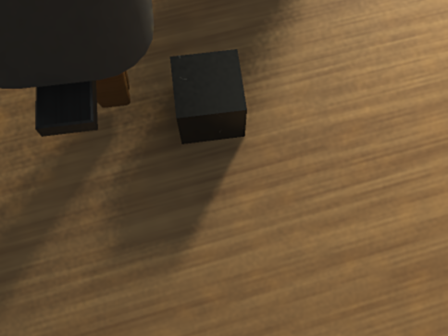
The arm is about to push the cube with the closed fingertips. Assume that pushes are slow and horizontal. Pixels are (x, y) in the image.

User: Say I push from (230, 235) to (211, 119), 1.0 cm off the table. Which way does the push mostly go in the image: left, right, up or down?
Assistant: up

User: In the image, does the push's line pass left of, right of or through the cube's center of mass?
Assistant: Through it

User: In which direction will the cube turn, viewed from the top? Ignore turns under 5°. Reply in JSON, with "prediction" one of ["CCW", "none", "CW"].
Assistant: {"prediction": "none"}
